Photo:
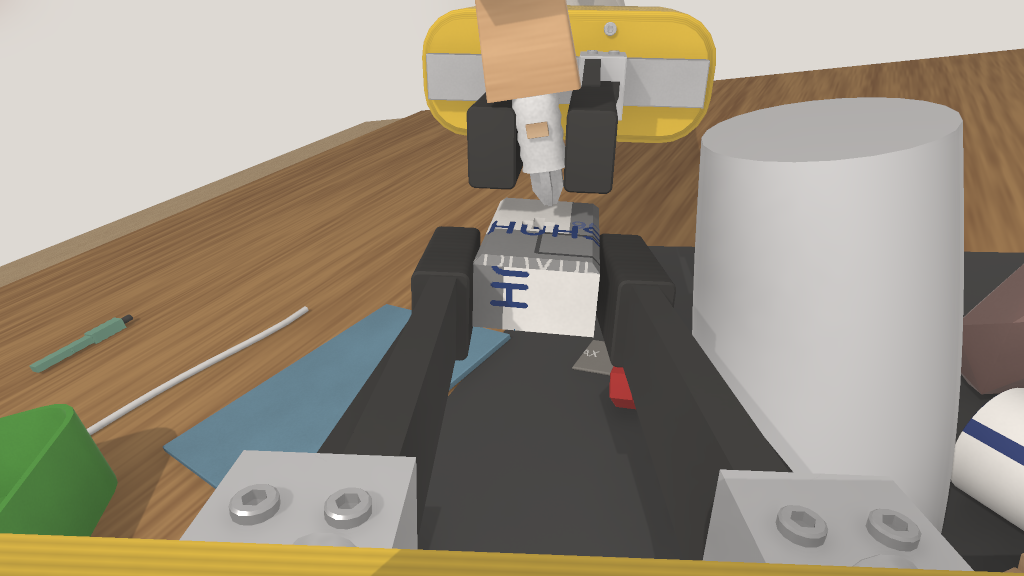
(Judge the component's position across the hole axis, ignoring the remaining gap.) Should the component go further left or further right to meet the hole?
left

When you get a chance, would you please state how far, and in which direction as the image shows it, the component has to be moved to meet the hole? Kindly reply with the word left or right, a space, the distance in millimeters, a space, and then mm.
left 2.7 mm

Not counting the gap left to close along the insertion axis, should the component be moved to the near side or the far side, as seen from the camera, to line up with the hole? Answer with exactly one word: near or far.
near

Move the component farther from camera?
No

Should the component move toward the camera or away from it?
toward

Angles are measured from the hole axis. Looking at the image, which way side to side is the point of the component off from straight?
Right

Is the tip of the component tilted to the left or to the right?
The tip is tilted to the right.
